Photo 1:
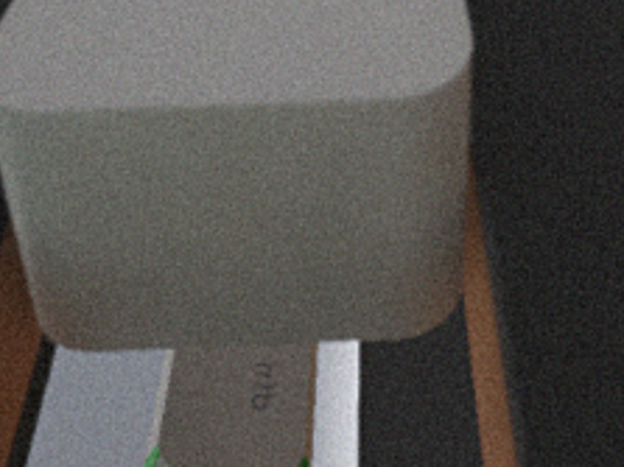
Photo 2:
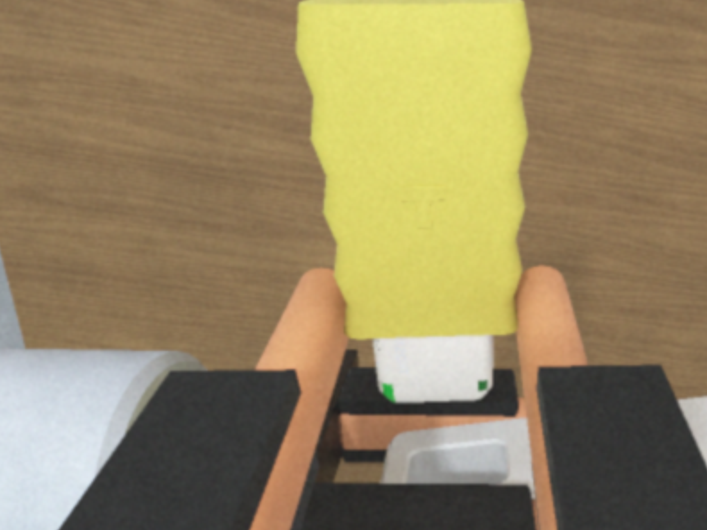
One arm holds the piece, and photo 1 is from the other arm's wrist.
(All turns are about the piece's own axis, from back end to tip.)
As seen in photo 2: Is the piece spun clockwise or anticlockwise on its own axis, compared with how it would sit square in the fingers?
anticlockwise
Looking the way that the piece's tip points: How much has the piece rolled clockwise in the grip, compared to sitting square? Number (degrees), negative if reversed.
-2
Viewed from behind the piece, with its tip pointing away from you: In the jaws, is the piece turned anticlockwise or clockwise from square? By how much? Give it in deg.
anticlockwise, 2°
